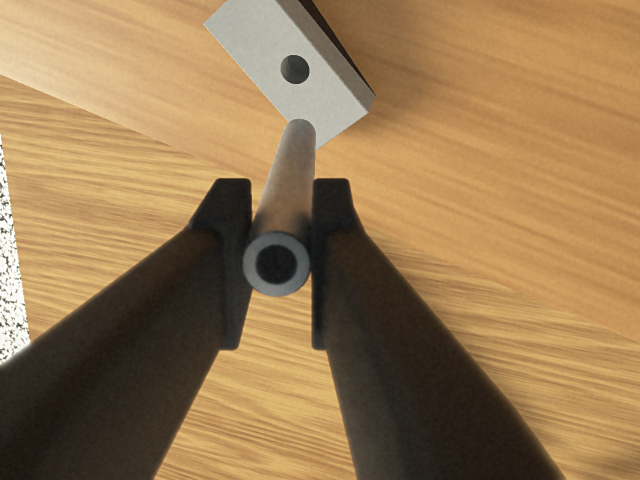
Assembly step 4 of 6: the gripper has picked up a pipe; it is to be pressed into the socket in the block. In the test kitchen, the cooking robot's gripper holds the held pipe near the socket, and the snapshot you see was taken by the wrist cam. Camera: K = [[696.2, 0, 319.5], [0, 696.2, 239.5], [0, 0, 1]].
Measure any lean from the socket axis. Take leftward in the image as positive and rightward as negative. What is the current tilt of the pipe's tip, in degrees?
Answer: 12.0°
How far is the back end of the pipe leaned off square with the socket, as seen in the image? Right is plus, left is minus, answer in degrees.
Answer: 12.0°
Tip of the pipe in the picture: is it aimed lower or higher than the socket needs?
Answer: lower
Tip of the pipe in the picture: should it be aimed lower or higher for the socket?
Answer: higher
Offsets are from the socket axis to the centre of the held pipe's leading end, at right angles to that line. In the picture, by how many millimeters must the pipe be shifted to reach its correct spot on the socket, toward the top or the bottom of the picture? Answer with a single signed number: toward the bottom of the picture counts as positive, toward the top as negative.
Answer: -7.9 mm
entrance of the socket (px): x=294, y=69
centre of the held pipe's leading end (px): x=299, y=135
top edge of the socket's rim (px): x=294, y=54
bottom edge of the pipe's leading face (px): x=299, y=152
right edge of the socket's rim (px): x=309, y=70
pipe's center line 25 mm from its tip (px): x=296, y=149
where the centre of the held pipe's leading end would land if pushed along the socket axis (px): x=324, y=92
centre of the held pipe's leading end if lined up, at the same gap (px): x=265, y=109
